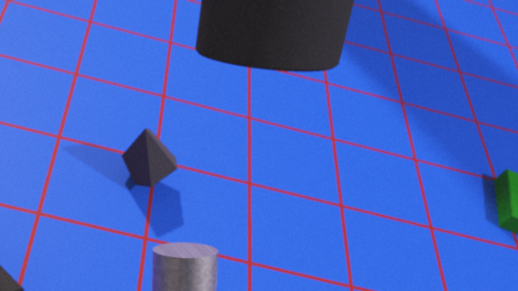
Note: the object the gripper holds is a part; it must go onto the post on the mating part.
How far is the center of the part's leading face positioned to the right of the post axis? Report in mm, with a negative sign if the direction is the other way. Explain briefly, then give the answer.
Leading end at (265, 57), post at (185, 249)
Gap along the axis ≈ 23.4 mm
Pushed straight on, it lands at (253, 258)
Its miss has a component of 68.1 px to the right
Scale that way ≈ 8.11 px/mm
Offset = 68.1 / 8.11 = 8.4 mm
Answer: 8.4
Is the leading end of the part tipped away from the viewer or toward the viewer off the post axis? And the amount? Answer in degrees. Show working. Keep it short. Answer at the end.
If it were straight, the part would be seen about 94° from end-on
It's seen about 81° from end-on
Its back end leans 94 - 81 = 13° toward the viewer, so its leading end points away from the viewer
Answer: 13° away
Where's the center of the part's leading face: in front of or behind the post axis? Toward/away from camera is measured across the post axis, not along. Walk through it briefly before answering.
Leading end at (265, 57), post at (185, 249)
Gap along the axis ≈ 23.4 mm
Pushed straight on, it lands at (253, 258)
Its miss has a component of 5.1 px toward the viewer
Scale that way ≈ 1.92 px/mm
Offset = 5.1 / 1.92 = 2.7 mm
Answer: in front
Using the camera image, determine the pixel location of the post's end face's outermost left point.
(152, 248)
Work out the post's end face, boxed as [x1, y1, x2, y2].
[152, 242, 217, 258]
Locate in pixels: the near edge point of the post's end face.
(183, 257)
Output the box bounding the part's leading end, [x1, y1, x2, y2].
[195, 45, 338, 72]
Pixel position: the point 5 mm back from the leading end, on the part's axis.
(273, 10)
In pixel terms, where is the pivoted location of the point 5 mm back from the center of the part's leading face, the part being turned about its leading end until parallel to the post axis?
(267, 10)
